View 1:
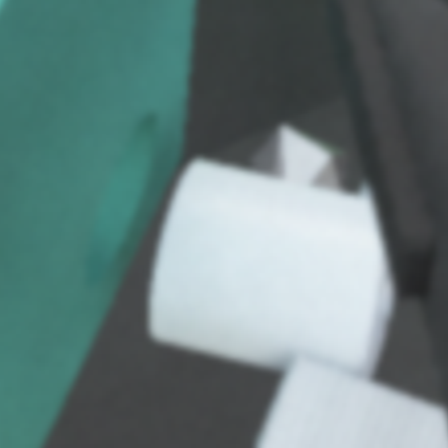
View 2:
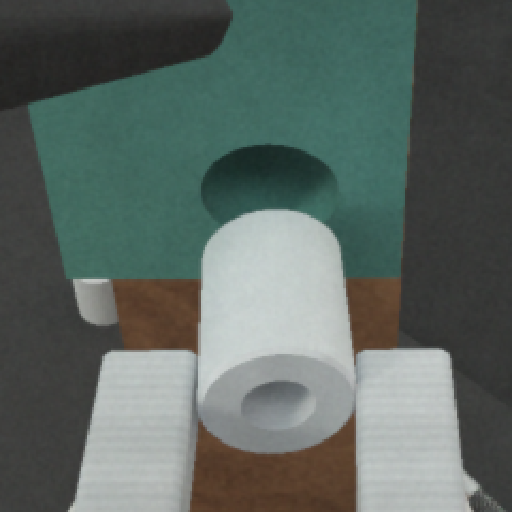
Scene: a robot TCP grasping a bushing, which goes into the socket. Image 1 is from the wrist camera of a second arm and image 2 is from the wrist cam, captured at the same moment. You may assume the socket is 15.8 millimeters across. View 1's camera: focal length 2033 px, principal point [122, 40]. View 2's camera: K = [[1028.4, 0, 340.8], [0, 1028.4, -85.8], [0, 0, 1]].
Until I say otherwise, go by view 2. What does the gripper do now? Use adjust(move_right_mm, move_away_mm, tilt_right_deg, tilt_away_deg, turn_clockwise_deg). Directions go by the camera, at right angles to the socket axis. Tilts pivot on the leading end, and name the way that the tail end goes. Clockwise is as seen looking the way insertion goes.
adjust(-0.6, -5.1, -4, 6, 0)
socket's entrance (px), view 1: [121, 199]
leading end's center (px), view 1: [178, 249]
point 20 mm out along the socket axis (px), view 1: [347, 283]
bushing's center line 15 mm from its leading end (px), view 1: [349, 290]
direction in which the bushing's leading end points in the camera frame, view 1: [-0.95, -0.21, 0.24]
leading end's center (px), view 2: [271, 261]
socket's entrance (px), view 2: [270, 193]
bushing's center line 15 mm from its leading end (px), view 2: [277, 378]
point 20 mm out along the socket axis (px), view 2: [260, 354]
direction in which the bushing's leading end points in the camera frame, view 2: [-0.09, -0.47, 0.88]
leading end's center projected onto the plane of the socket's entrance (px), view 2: [274, 223]
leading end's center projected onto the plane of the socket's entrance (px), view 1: [121, 228]

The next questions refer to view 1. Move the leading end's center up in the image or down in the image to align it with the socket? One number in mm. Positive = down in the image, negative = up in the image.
-2.3

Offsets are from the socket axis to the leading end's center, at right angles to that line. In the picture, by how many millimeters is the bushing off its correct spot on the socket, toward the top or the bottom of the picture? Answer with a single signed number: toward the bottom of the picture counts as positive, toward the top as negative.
+2.3 mm
